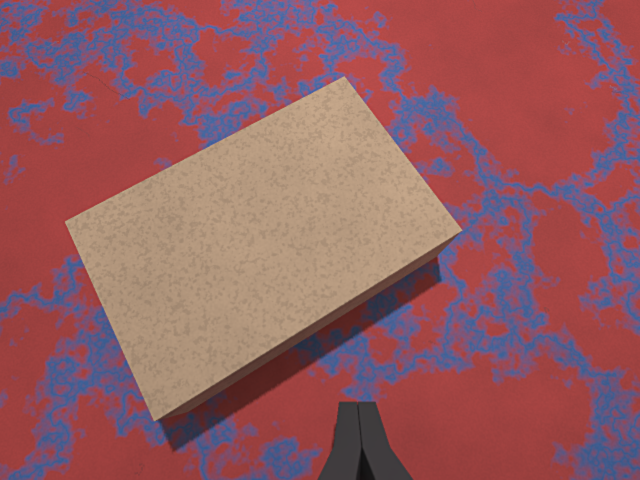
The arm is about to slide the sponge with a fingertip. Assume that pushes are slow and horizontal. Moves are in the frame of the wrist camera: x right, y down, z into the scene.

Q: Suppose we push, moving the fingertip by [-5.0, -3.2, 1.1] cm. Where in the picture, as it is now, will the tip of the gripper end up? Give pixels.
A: [203, 306]

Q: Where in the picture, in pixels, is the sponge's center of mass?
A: [268, 240]

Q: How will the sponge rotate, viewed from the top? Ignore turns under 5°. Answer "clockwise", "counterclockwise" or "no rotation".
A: clockwise
